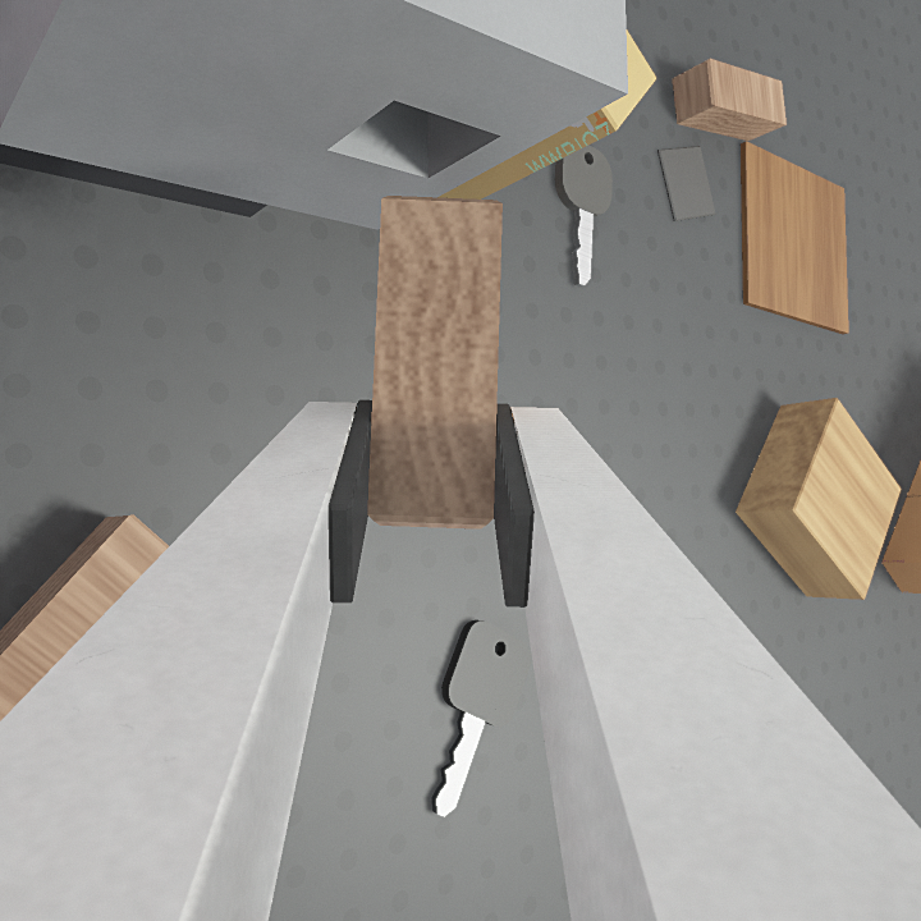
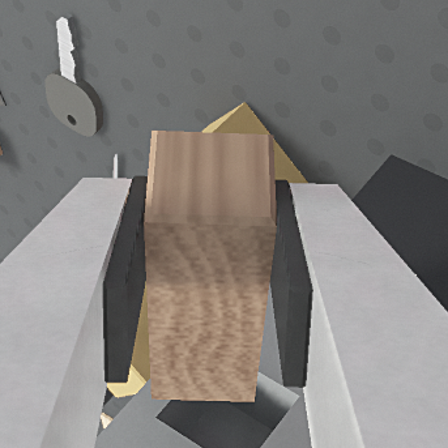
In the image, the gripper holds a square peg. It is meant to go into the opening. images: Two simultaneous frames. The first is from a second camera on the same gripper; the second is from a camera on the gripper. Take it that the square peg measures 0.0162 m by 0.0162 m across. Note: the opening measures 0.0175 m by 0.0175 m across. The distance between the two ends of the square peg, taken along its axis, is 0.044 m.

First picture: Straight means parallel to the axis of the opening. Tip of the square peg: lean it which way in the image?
Left

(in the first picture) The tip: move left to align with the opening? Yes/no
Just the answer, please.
Yes

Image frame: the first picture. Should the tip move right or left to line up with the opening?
Left

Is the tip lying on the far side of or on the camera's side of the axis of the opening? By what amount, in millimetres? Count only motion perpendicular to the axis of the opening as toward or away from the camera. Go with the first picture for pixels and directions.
Far side, 2.9 mm

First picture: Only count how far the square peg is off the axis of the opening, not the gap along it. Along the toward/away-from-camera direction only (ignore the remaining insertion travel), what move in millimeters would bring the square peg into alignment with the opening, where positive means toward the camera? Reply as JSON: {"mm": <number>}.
{"mm": 2.9}

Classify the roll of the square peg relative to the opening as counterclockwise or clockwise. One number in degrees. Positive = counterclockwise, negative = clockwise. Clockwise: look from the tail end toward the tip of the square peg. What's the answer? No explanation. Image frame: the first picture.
35

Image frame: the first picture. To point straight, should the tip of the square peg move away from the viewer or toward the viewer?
toward

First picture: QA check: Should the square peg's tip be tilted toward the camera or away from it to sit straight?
The tip should be tilted 2° toward the camera.

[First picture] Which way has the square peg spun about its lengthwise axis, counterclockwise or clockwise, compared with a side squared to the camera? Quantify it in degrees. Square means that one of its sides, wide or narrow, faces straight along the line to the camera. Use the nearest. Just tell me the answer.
0°
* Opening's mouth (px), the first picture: (412, 143)
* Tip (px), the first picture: (441, 218)
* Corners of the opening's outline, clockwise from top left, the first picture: (327, 150), (394, 100), (501, 136), (428, 178)
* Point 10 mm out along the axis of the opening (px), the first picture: (413, 212)
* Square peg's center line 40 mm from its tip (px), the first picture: (431, 498)
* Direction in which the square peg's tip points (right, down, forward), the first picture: [0.03, -0.99, 0.12]
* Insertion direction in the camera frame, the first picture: [-0.01, -1.00, 0.08]
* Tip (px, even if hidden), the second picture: (203, 359)
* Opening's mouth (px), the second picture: (228, 406)
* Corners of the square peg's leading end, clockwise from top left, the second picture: (161, 321), (248, 324), (248, 399), (156, 397)
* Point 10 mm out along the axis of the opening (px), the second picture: (227, 373)
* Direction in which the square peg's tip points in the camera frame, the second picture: [-0.04, 0.65, 0.76]
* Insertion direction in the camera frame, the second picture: [0.00, 0.67, 0.74]
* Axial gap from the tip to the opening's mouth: 9.9 mm
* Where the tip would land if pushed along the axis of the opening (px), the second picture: (205, 392)
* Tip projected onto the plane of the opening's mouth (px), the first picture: (440, 151)
